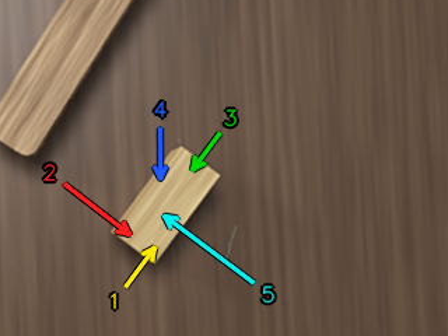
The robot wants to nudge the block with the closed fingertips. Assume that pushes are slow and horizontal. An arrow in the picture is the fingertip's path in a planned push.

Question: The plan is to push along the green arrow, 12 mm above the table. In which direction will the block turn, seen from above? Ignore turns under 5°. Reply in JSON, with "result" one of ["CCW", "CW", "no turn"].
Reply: {"result": "no turn"}
